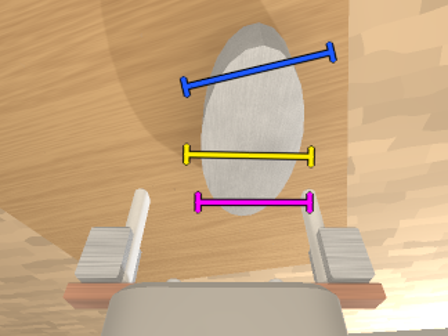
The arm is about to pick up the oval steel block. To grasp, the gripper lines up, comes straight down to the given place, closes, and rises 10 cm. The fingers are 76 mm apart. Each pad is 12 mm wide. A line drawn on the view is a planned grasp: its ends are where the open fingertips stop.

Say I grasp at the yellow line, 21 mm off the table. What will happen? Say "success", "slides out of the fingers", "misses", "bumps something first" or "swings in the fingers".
success
